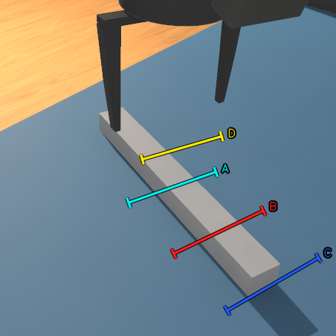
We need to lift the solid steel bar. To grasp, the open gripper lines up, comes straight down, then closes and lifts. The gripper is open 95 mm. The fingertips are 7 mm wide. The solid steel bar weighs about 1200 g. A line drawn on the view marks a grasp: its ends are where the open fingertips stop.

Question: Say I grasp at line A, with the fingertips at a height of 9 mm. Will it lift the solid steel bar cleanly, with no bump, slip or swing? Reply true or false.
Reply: true
